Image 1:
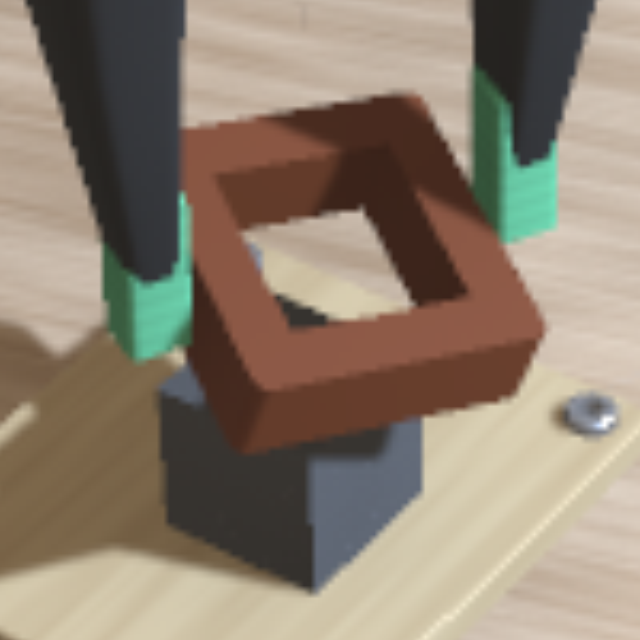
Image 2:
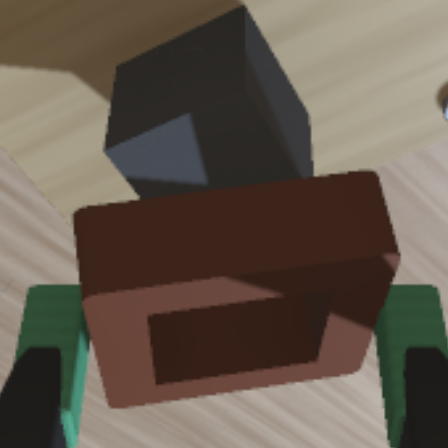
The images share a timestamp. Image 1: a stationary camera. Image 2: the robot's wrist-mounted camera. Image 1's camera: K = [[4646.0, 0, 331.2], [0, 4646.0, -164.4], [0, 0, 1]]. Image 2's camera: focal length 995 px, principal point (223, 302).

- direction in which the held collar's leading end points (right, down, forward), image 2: [-0.16, -0.89, 0.43]
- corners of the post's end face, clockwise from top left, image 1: (156, 388), (269, 290), (420, 355), (309, 458)
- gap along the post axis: 12.4 mm
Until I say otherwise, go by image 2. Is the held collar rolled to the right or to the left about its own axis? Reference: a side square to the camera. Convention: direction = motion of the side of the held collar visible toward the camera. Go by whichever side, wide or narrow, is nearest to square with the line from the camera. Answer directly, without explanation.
right
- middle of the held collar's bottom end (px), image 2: (224, 261)
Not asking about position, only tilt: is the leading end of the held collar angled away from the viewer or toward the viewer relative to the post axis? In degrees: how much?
toward, 17°
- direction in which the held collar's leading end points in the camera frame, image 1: [-0.26, 0.69, 0.68]
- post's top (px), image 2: (211, 177)
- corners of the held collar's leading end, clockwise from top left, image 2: (70, 207), (380, 166), (341, 302), (100, 336)
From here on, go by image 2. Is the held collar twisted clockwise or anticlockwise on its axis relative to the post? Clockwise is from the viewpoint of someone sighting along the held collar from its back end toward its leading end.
clockwise
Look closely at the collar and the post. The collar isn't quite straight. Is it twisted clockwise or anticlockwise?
clockwise
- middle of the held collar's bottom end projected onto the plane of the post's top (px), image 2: (225, 199)
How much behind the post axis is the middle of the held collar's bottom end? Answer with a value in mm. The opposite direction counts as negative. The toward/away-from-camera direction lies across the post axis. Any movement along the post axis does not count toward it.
3.8
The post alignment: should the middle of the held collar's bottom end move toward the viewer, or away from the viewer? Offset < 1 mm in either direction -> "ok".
toward
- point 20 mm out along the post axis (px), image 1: (282, 232)
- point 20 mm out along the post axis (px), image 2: (208, 281)
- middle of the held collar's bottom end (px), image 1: (314, 300)
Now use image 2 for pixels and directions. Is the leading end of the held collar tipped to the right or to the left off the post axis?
left
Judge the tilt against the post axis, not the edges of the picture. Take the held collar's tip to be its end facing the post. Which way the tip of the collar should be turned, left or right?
It should be turned to the right.
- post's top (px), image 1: (288, 372)
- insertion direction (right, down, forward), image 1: [0.03, 0.84, 0.54]
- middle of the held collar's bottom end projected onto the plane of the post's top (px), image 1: (318, 386)
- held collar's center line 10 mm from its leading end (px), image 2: (237, 330)
